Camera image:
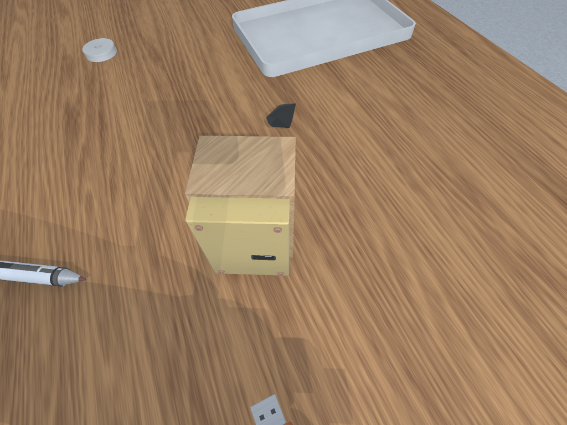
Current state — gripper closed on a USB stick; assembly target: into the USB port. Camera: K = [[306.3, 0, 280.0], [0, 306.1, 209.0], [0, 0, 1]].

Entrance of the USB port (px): (263, 257)
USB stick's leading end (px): (262, 400)
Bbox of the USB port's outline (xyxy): [252, 255, 274, 259]
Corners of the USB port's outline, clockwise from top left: (252, 255), (273, 256), (274, 259), (253, 259)
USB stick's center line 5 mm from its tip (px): (267, 412)
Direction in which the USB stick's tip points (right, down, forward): [-0.42, -0.77, 0.48]
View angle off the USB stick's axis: 89°
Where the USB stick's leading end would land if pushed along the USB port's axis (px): (271, 254)
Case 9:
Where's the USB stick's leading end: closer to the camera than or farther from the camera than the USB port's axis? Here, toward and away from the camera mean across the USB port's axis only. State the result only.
Closer
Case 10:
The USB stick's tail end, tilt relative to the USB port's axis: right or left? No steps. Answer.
Right
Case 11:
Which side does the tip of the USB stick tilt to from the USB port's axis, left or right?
Left
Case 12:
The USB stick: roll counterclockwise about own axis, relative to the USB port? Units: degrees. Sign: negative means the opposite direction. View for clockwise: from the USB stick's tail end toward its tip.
0
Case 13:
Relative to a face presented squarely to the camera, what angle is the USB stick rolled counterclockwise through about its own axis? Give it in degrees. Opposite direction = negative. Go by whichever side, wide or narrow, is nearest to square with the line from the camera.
4
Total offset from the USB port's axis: 7.5 mm
